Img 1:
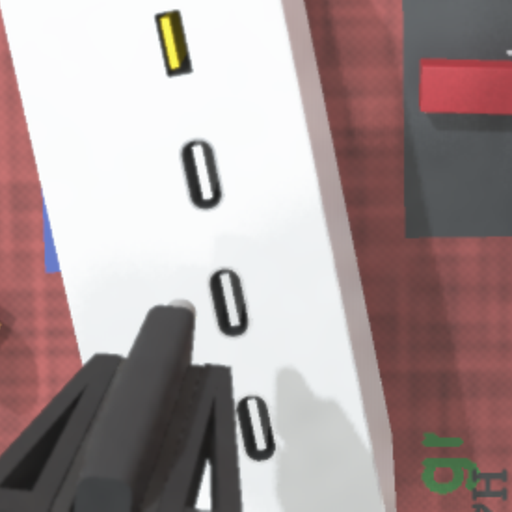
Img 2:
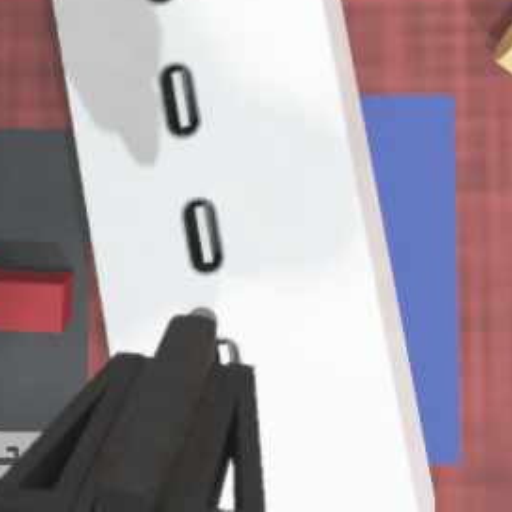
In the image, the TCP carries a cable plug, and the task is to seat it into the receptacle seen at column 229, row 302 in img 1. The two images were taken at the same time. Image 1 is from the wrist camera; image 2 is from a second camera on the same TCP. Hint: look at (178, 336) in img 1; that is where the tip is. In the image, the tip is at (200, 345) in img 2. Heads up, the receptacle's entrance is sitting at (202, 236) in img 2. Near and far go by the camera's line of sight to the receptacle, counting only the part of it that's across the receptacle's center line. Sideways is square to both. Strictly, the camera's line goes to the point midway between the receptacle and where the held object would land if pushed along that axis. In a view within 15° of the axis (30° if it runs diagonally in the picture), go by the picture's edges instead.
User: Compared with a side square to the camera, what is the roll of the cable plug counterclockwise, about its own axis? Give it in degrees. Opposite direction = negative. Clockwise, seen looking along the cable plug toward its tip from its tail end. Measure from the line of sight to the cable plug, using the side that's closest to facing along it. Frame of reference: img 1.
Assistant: 15

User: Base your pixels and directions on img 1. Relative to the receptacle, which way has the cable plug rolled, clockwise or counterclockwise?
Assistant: Clockwise

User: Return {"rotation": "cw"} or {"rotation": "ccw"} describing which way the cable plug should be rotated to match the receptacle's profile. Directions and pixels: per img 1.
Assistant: {"rotation": "ccw"}

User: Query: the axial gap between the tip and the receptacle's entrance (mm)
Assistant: 20.4

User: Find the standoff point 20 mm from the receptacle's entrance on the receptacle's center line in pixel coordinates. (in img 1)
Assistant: (209, 382)

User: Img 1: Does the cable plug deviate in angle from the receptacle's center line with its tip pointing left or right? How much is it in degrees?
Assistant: 2° right

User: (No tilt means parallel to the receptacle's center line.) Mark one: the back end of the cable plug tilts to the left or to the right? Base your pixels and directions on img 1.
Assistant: left

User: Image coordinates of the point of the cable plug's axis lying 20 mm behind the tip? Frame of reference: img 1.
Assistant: (143, 429)

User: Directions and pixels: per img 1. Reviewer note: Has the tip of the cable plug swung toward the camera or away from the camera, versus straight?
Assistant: The tip has swung 3° away from the camera.

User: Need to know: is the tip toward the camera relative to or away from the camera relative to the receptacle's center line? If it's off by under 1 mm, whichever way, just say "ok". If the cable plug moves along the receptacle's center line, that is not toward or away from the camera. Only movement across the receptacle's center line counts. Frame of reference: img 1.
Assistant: Toward

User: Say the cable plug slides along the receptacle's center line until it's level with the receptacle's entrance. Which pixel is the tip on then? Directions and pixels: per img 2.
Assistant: (227, 281)

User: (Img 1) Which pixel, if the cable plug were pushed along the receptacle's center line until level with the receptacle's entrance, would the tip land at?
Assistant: (202, 261)

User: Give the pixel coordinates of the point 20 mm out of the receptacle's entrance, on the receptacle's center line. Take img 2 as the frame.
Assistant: (171, 290)
